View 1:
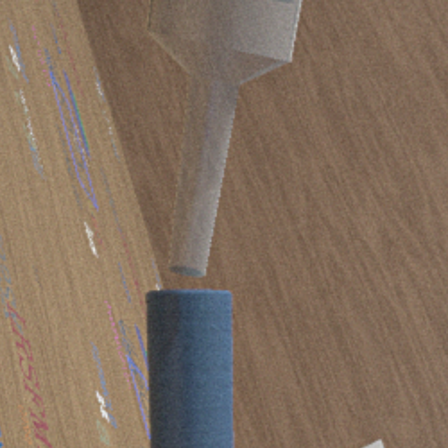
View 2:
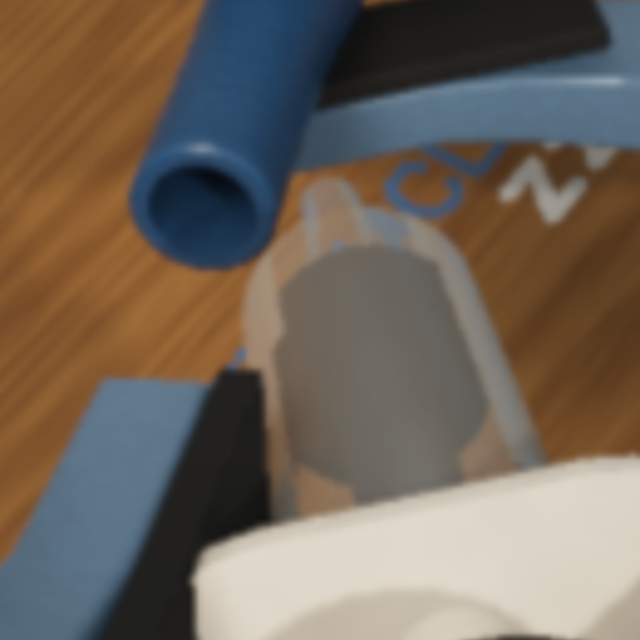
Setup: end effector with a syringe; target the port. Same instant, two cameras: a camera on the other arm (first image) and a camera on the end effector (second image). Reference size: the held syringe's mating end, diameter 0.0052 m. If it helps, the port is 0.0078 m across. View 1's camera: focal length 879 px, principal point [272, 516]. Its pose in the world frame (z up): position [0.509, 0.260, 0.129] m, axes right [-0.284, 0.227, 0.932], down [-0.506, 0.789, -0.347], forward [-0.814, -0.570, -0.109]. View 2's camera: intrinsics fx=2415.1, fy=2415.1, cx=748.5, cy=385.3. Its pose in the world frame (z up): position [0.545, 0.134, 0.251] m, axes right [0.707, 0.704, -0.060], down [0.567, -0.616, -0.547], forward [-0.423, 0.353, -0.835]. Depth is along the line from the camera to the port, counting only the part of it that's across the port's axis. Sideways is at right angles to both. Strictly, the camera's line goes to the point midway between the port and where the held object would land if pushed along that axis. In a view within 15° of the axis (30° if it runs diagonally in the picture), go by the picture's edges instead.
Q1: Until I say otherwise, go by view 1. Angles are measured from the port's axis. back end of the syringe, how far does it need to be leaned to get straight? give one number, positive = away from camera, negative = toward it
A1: +17°
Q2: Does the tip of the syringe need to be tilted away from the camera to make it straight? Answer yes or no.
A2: no
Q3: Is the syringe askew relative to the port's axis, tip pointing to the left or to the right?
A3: left
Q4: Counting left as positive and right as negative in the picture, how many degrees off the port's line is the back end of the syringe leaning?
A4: -9°
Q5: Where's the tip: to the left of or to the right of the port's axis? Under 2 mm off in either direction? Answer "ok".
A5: ok
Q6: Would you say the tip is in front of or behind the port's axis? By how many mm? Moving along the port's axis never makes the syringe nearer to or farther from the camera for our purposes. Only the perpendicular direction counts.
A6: in front, 9.6 mm
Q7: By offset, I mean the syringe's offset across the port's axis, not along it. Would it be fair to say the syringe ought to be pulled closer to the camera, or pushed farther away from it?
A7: pushed
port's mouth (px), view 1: [188, 291]
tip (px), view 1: [186, 271]
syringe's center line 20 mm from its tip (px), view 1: [215, 72]
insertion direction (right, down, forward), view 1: [0.00, 0.98, 0.21]
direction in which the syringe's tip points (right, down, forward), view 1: [-0.19, 0.87, 0.46]
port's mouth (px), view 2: [202, 211]
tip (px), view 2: [330, 205]
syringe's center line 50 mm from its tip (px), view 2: [414, 508]
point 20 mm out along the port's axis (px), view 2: [143, 375]
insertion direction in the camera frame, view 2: [0.00, -0.58, 0.81]
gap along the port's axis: 1.8 mm
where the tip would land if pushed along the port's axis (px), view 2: [334, 192]
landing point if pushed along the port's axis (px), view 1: [186, 287]
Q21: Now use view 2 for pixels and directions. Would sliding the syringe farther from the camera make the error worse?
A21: No
